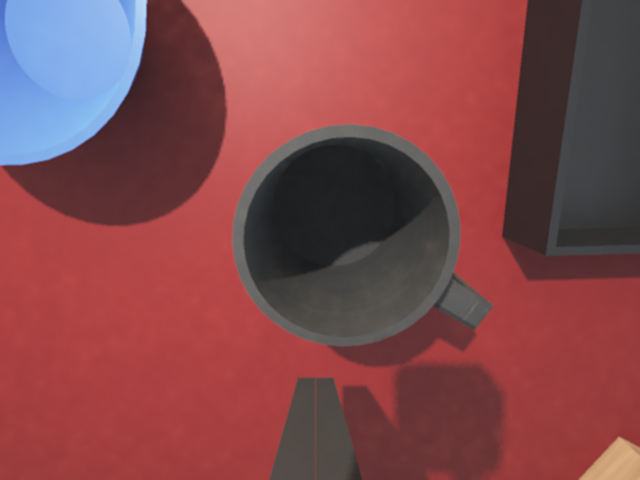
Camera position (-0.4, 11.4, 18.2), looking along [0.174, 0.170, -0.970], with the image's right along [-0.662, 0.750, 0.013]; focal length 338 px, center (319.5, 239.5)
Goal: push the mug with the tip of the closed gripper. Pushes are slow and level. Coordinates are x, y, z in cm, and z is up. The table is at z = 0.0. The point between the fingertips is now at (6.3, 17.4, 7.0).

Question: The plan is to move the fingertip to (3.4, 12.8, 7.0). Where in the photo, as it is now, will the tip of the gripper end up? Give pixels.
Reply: (273, 266)

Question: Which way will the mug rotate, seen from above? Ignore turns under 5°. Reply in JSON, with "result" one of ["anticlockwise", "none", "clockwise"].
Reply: {"result": "clockwise"}

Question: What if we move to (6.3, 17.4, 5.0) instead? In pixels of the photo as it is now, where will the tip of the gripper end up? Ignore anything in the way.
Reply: (316, 364)

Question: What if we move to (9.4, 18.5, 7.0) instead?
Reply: (287, 459)
